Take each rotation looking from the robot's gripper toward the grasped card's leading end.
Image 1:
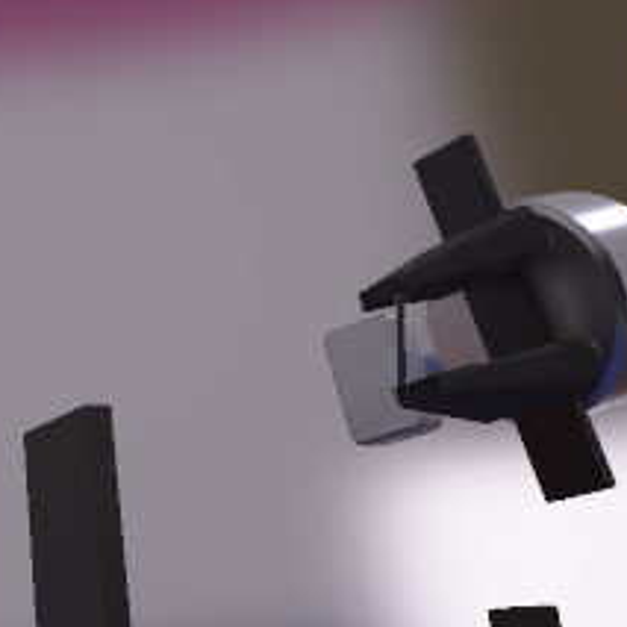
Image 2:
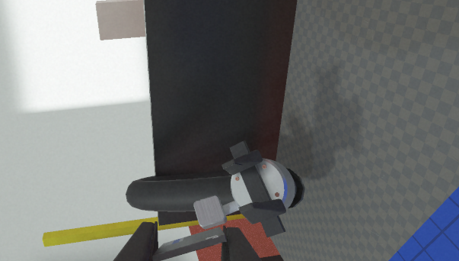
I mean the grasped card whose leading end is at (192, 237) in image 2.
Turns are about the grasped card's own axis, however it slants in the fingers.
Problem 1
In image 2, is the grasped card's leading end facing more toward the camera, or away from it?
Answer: Away

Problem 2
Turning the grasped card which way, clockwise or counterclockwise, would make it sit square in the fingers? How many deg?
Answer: Clockwise, 19°
